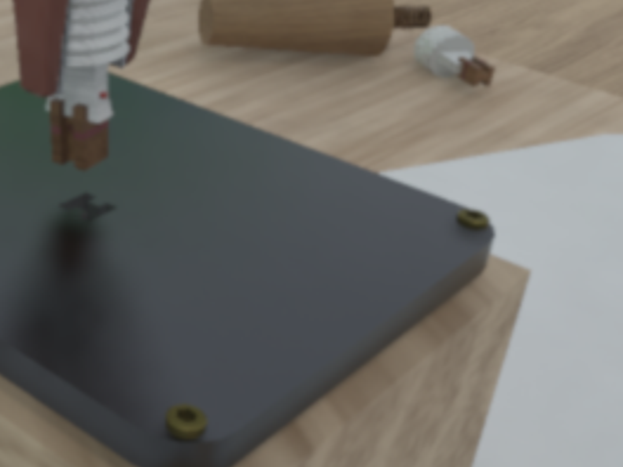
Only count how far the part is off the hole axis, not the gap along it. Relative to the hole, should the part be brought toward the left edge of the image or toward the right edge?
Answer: It should be brought toward the right edge.

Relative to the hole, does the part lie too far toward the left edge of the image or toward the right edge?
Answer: It lies too far toward the left edge.

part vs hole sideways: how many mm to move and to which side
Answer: 2 mm, right

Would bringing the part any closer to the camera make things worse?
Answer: No

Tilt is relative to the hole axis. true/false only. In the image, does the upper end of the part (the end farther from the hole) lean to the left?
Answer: true

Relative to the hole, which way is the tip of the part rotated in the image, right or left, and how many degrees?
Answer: Right, 6 degrees

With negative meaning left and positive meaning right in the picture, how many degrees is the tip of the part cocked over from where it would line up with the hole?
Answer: 6°
